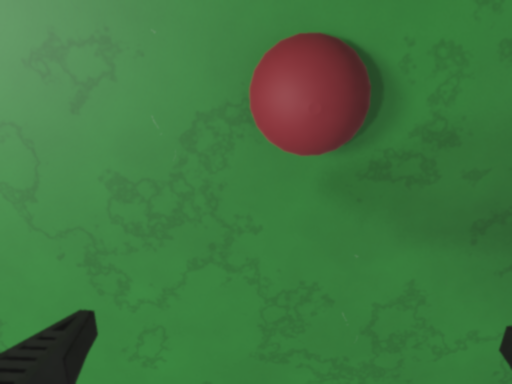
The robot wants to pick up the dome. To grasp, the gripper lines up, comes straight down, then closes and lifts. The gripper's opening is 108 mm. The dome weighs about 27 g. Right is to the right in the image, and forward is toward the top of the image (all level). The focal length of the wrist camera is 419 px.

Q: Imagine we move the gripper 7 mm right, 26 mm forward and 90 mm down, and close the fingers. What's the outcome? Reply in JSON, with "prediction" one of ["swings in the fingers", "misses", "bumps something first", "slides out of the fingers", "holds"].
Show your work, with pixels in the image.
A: Open fingertips: [181, 139] and [427, 146]
Their height above the table: 18 mm
Way in: clear.
The fingers overlap it by 6 mm from their tips.
They meet a corner or a slope.
That's too steep for friction to hold.
Answer: {"prediction": "slides out of the fingers"}
